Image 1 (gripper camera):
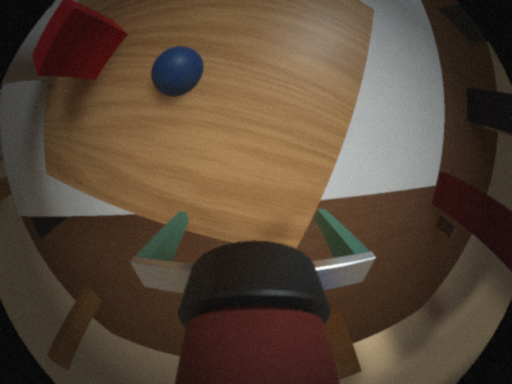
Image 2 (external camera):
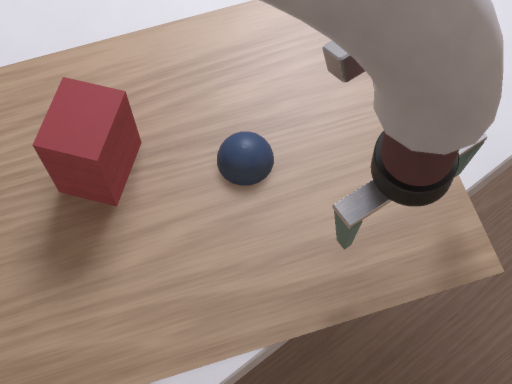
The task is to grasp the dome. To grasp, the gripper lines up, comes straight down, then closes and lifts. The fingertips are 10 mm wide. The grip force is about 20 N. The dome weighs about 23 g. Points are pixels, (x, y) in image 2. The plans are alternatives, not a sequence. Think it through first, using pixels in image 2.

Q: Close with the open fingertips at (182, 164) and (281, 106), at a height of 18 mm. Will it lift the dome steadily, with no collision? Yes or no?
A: Way in: clear.
The fingers overlap it by 4 mm from their tips.
They meet a corner or a slope.
That's too steep for friction to hold.
Answer: No

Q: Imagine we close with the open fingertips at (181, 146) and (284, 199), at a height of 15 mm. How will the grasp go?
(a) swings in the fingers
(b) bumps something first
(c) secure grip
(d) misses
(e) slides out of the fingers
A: Way in: clear.
The fingers overlap it by 5 mm from their tips.
They meet a corner or a slope.
That's too steep for friction to hold.
Answer: e
